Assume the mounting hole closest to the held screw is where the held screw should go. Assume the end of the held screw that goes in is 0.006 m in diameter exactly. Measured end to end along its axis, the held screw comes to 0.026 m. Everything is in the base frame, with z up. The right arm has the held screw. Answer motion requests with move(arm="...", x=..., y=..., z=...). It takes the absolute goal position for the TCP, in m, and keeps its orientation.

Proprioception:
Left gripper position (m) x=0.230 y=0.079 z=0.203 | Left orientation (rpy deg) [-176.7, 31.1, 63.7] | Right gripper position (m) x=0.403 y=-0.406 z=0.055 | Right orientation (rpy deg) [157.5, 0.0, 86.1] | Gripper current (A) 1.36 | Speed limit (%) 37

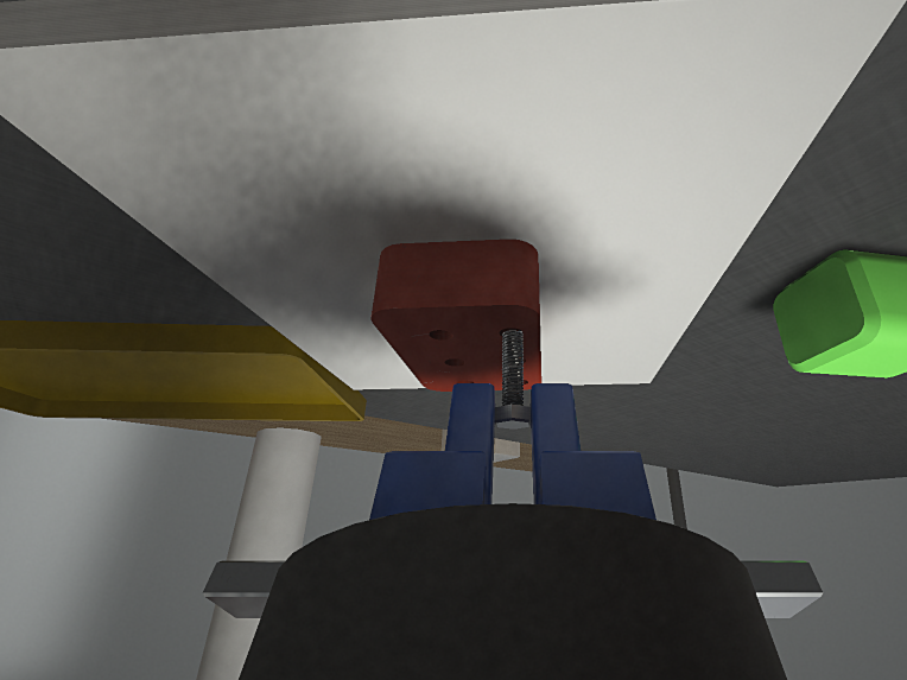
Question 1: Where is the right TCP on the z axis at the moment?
0.055
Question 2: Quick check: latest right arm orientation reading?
[157.5, 0.0, 86.1]
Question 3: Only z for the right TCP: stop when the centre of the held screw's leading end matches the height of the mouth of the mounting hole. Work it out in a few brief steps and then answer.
Now at x=0.403 y=-0.406 z=0.055
Move by x=0.000 y=0.000 z=-0.002
x: 0.403 + 0.000 = 0.403
y: -0.406 + 0.000 = -0.406
z: 0.055 - 0.002 = 0.053
Final answer: move(arm="right", x=0.403, y=-0.406, z=0.053)
